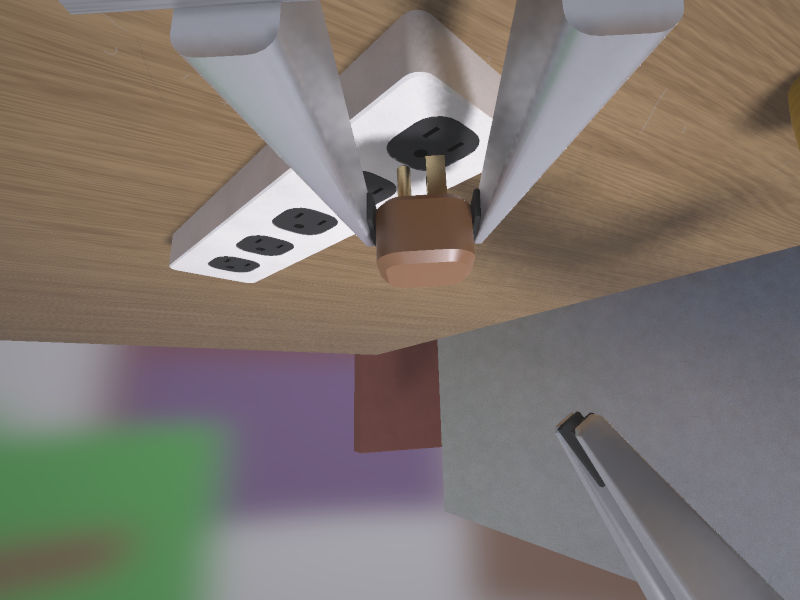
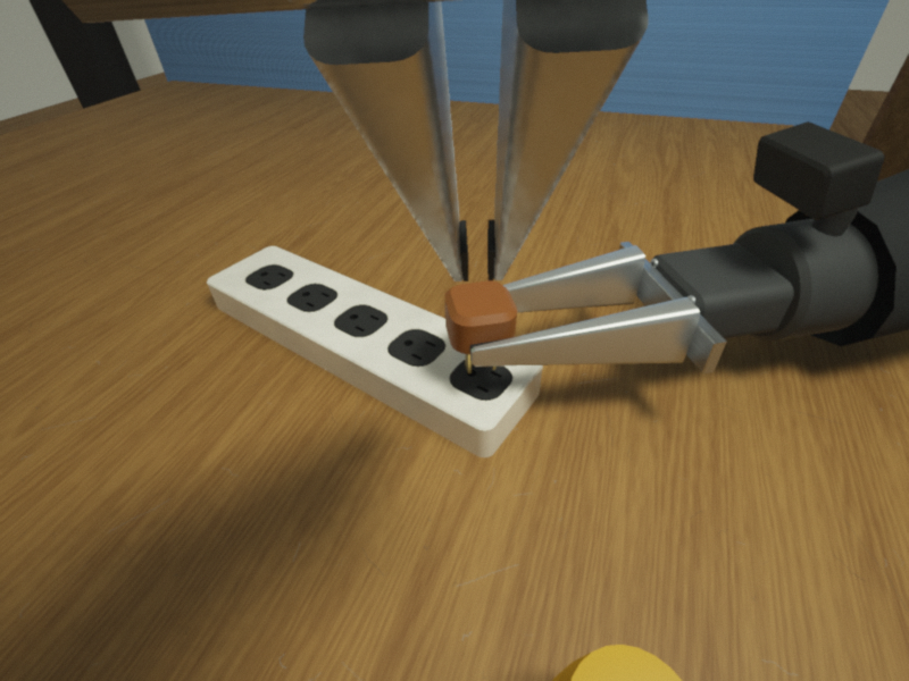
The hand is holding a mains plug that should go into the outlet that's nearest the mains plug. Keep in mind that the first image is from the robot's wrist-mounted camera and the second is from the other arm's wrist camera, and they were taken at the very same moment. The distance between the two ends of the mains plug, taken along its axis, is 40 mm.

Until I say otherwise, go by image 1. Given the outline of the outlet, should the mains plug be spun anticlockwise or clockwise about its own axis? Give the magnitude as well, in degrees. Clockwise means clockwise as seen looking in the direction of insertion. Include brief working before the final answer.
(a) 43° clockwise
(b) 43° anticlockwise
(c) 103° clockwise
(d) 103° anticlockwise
Across its tip, its midline runs from [396, 168] to [443, 165]
Matched to the outlet, that would run from [404, 176] to [437, 156]
So it's rolled about 43° clockwise
Answer: b
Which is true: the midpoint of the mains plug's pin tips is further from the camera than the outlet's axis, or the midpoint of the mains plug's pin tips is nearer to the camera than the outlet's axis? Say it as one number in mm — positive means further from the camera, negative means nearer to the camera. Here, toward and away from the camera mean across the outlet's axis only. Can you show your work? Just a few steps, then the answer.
Image 1: tip at [420, 167], outlet at [432, 146]
Image 2: tip at [478, 360], outlet at [481, 377]
Let g be the gap along the axis, d the offset away from image 1's camera, and s the offset to the right in image 1
s ≈ -4.7 mm
In image 1 it looks 6.6 mm out along the axis: 0.83 g + 0.55 d + 0.01 s = 6.6
In image 2 it looks -1.6 mm across the axis (right is positive): -0.97 d + 0.26 s = -1.6
Solving: g = 7.8 mm, d = 0.4 mm
Answer: 0.4
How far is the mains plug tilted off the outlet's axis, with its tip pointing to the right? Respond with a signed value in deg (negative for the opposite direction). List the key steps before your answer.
Tip at [420, 167]
30 mm back along its center line: [424, 246]
If it were straight, that would be at [422, 247]
The difference has a component of 1.9 px to the right
At about 3.0 px/mm, that's 1.9 / 3.0 = 0.6 mm
Its rear end leans asin(0.6 / 30) = 1° that way, so its tip points to the left
Answer: -1
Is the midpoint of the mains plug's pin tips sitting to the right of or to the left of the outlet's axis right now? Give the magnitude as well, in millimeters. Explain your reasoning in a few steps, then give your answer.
Tip at [420, 167], outlet at [432, 146]
Gap along the axis ≈ 7.7 mm
Pushed straight in, it lands at [419, 148]
Its miss has a component of 13.2 px to the left
Scale that way ≈ 2.82 px/mm
Offset = 13.2 / 2.82 = 4.7 mm
Answer: Left, 4.7 mm
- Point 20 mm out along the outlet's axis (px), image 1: [434, 198]
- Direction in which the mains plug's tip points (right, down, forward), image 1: [-0.04, -0.96, 0.26]
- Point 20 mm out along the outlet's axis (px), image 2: [481, 348]
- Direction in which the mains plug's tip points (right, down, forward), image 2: [0.01, 0.74, 0.67]
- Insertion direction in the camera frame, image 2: [0.03, 0.75, 0.66]
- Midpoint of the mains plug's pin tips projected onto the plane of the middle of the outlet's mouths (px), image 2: [478, 371]
